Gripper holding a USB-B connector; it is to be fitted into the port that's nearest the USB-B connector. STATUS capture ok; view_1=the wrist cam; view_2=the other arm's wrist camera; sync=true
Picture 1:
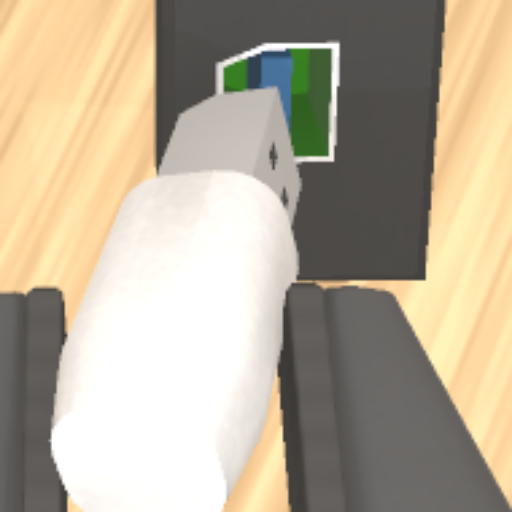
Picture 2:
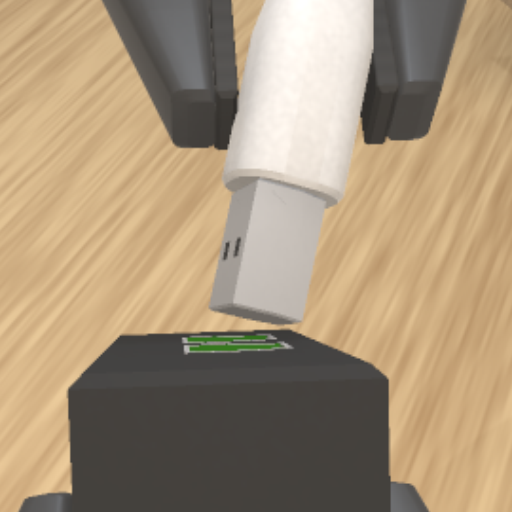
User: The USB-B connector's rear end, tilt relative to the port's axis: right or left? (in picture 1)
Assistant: Left

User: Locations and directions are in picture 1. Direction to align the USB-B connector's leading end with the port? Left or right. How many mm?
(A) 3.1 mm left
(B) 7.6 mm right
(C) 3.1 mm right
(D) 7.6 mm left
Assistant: C

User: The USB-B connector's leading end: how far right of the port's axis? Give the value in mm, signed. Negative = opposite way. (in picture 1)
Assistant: -3.1

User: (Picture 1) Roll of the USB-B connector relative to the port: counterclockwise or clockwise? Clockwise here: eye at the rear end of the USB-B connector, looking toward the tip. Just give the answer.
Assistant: Counterclockwise

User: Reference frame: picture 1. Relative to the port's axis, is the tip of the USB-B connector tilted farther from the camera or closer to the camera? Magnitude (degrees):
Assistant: 4 degrees closer

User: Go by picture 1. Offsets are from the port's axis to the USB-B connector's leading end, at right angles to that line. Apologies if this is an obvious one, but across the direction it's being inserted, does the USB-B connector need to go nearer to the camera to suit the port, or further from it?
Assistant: nearer

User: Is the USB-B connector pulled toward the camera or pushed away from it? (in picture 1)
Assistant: pushed
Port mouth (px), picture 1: [276, 104]
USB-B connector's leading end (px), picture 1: [239, 140]
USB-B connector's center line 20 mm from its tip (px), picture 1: [185, 313]
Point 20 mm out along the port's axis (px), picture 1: [312, 234]
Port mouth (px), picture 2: [228, 338]
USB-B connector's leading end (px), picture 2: [255, 316]
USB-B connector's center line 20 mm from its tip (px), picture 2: [296, 113]
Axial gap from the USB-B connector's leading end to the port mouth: 1.9 mm
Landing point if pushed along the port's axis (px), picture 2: [256, 336]
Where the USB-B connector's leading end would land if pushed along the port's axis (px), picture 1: [237, 129]
